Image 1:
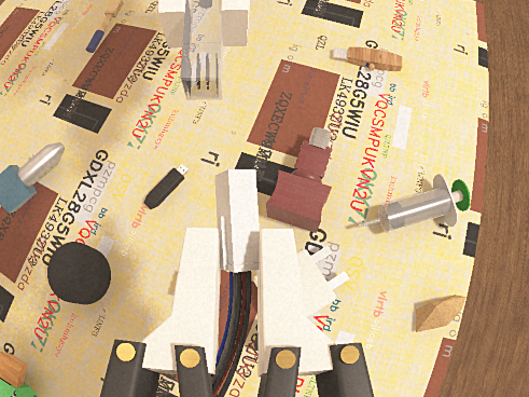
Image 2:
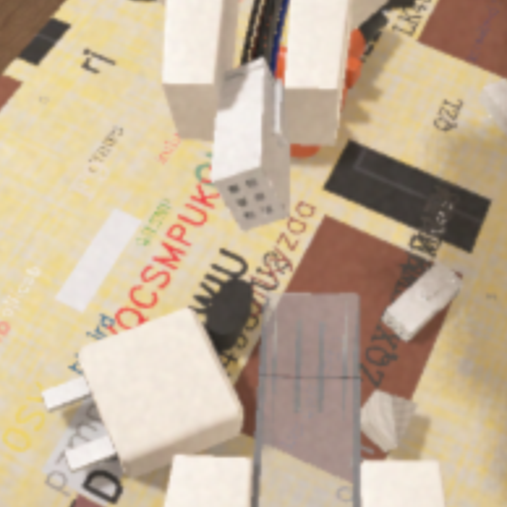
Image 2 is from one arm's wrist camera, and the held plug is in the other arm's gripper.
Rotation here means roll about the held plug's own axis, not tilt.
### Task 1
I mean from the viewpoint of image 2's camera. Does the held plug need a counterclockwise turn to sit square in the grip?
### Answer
No
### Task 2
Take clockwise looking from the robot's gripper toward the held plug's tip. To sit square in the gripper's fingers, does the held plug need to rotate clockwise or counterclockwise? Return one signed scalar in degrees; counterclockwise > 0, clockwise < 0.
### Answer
23
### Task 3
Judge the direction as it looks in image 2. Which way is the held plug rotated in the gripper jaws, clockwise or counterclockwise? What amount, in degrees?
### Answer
Counterclockwise, 23°
